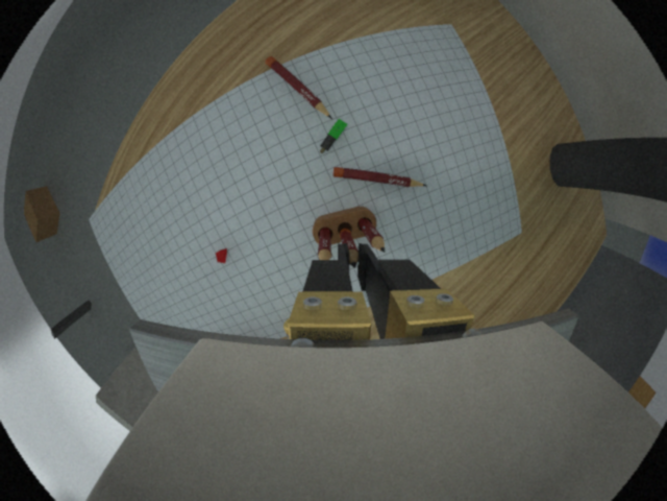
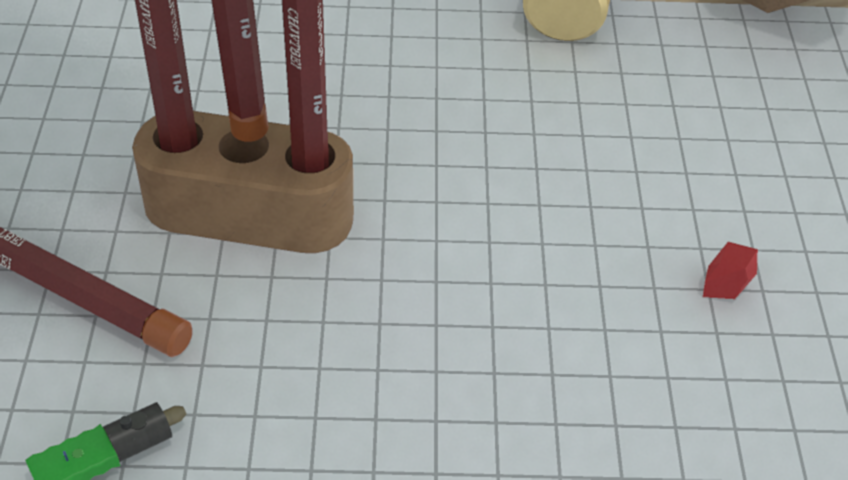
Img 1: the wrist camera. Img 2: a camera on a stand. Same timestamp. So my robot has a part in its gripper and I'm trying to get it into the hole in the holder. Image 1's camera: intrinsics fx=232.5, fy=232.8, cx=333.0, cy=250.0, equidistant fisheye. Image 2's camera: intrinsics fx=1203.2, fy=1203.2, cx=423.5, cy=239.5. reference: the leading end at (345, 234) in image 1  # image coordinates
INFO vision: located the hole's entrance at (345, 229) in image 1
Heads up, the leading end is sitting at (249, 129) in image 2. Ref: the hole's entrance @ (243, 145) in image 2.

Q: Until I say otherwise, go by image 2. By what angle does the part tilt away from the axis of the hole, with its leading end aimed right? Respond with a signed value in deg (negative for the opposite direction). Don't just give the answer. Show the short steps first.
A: Leading end at (249, 129)
30 mm back along its center line: (239, 55)
If it were straight, that would be at (241, 49)
The difference has a component of 2.5 px left
At about 3.7 px/mm, that's 2.5 / 3.7 = 0.7 mm
Its back end leans asin(0.7 / 30) = 1° that way, so its leading end points right
So: 1

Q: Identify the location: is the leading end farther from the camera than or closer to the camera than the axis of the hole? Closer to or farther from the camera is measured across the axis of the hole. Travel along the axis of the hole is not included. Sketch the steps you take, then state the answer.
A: Image 2: leading end at (249, 129), hole at (243, 145)
Image 1: leading end at (345, 234), hole at (345, 229)
Let g be the gap along the axis, d the offset away from image 2's camera, and s the offset to the right in image 2
s ≈ 2.2 mm
In image 2 it looks 4.4 mm out along the axis: 0.72 g + 0.69 d = 4.4
In image 1 it looks 4.5 mm out along the axis: 0.24 g + 0.94 d + 0.26 s = 4.5
Solving: g = 2.8 mm, d = 3.5 mm
So: farther

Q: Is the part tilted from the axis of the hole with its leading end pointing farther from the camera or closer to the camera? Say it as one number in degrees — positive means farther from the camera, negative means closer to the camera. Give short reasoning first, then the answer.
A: If it were straight, the part would be seen about 47° from end-on
It's seen about 42° from end-on
Its back end leans 47 - 42 = 5° closer to the camera, so its leading end points farther from the camera
So: 5

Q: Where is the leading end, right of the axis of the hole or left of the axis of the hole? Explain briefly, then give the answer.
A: Leading end at (249, 129), hole at (243, 145)
Gap along the axis ≈ 2.8 mm
Pushed straight in, it lands at (250, 136)
Its miss has a component of 7.7 px right
Scale that way ≈ 3.45 px/mm
Offset = 7.7 / 3.45 = 2.2 mm
So: right
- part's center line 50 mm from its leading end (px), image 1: (348, 245)
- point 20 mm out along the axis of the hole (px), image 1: (346, 234)
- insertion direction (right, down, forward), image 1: [-0.03, -0.32, 0.95]
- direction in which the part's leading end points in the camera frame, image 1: [0.00, -0.24, 0.97]
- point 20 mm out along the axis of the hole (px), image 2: (238, 93)
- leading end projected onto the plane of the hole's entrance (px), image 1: (345, 233)

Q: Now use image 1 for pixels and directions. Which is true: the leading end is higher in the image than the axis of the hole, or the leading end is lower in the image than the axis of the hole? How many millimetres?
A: lower, 4.1 mm
